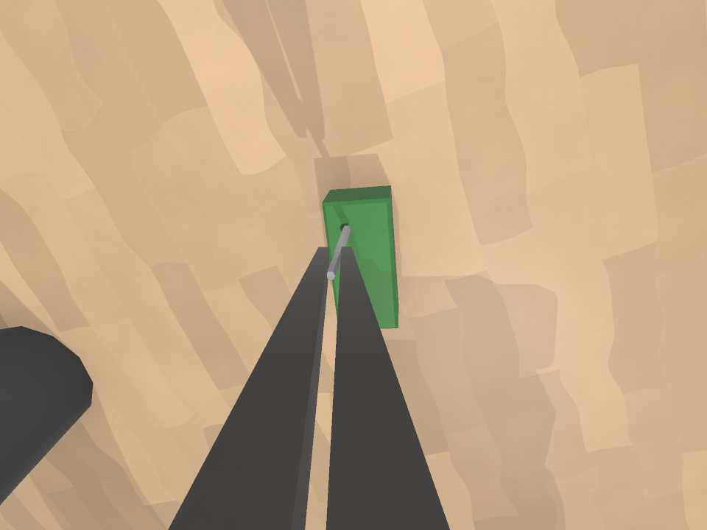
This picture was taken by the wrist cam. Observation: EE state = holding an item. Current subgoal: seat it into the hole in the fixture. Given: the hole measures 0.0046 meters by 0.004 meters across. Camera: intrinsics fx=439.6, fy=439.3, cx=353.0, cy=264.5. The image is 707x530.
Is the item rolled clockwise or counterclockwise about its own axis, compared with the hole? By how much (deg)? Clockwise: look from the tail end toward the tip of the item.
Unclear from this view: probably between 21 deg clockwise and 10 deg counterclockwise. I'd look again from closer, or from another side.
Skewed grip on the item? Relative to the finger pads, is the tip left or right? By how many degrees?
right, 6 deg
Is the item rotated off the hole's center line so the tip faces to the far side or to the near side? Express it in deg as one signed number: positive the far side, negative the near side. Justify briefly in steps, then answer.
If it were straight, the item would be seen about 20° from end-on
It's seen about 20° from end-on
Its tail end leans 20 - 20 = 0°
Answer: 0
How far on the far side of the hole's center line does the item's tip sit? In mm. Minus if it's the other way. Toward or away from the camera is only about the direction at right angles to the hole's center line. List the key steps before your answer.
Tip at (347, 228), hole at (344, 228)
Gap along the axis ≈ 2.7 mm
Pushed straight in, it lands at (347, 226)
Its miss has a component of 2.2 px to the near side
Scale that way ≈ 2.15 px/mm
Offset = 2.2 / 2.15 = 1.0 mm
Answer: -1.0
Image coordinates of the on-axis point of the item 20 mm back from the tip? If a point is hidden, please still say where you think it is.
(341, 245)
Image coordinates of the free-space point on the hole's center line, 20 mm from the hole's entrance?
(338, 244)
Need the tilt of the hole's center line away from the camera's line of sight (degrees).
20 deg
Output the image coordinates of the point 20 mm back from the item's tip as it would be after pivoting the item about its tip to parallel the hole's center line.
(341, 245)
